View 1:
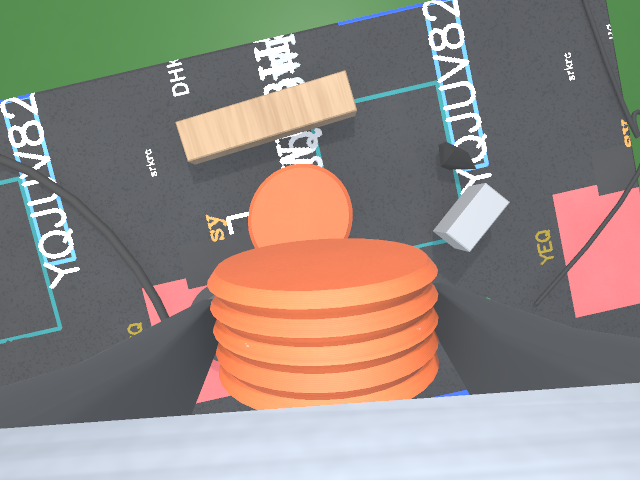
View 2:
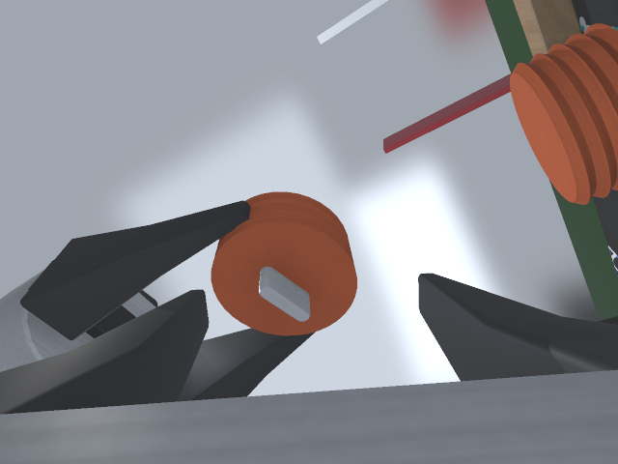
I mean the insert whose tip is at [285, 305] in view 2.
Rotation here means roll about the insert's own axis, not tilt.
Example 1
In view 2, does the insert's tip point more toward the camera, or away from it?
toward

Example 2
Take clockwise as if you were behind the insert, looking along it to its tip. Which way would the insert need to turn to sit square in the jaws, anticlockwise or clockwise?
anticlockwise

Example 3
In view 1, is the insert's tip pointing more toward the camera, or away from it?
away

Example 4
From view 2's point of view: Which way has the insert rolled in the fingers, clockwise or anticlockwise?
anticlockwise
